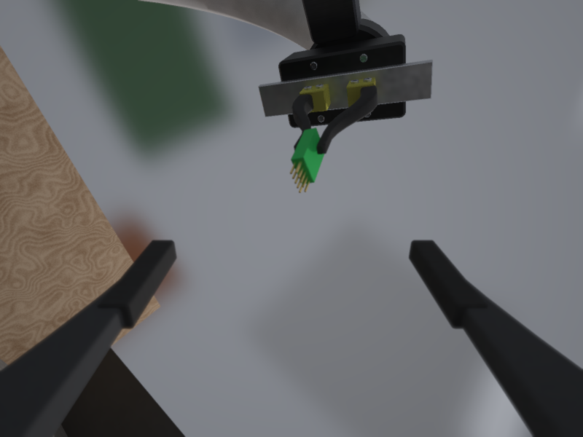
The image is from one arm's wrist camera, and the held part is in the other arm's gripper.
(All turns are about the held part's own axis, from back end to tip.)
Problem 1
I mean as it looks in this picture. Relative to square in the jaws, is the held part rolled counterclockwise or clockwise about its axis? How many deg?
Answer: counterclockwise, 9 degrees
